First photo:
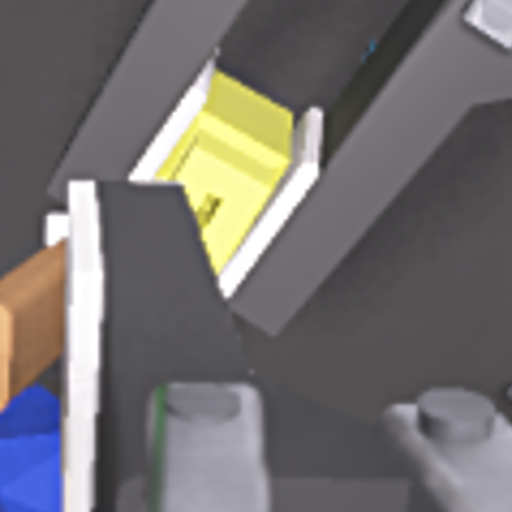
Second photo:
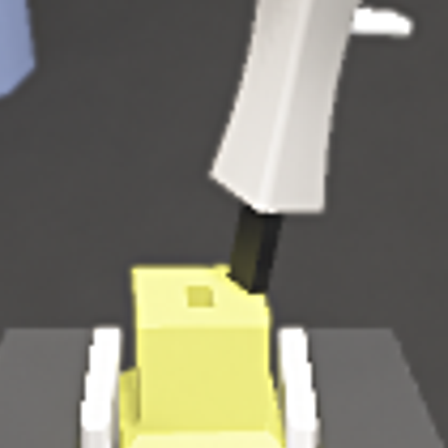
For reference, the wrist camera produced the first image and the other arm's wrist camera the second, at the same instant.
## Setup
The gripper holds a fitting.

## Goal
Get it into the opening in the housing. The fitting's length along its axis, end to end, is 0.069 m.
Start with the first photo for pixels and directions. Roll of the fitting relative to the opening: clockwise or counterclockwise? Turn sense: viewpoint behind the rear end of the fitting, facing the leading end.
Counterclockwise
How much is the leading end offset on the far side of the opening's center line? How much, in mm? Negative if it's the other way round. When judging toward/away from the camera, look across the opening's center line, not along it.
-0.3
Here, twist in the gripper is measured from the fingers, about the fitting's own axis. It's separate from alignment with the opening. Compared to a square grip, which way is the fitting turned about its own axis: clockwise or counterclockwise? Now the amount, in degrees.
Unclear from this view: somewhere between 22° clockwise and 12° counterclockwise. I'd look again from closer, or from another side.
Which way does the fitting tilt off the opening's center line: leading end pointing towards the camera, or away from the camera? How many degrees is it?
Away, 4°
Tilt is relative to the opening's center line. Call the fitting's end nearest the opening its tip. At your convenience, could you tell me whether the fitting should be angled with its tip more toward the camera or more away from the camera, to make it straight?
Toward
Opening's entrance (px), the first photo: (206, 211)
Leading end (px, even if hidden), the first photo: (174, 203)
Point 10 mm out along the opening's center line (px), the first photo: (201, 237)
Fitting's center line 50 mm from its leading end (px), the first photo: (50, 303)
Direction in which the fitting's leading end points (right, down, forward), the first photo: [0.32, -0.24, 0.92]
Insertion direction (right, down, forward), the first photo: [0.17, -0.34, 0.92]
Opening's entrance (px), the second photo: (200, 296)
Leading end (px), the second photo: (246, 285)
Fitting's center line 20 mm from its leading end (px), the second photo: (300, 34)
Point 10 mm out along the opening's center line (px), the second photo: (200, 172)
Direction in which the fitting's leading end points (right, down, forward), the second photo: [-0.18, 0.87, 0.47]
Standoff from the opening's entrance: 0.4 mm
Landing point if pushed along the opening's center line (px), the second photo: (246, 290)
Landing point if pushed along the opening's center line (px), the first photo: (174, 202)
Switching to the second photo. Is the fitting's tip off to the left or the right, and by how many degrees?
The left, 10°
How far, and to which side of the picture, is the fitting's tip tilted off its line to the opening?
10° to the left
